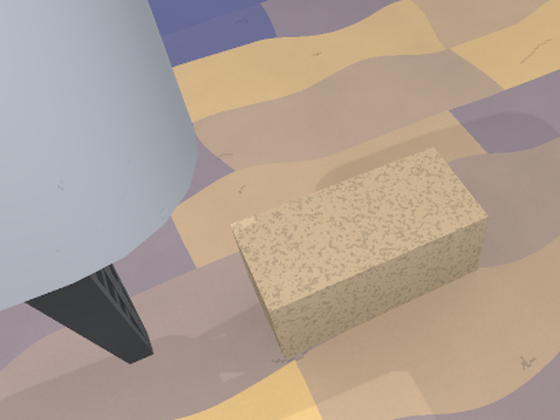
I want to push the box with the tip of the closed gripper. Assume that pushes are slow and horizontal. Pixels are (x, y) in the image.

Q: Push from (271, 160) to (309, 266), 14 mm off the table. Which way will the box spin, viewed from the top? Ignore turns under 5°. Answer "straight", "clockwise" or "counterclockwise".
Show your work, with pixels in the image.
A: In the image, it goes mostly down.
The center of mass is at (362, 248).
The push's line passes left of the center of mass.
Pushing down, left of the center of mass, turns it counterclockwise.
Answer: counterclockwise
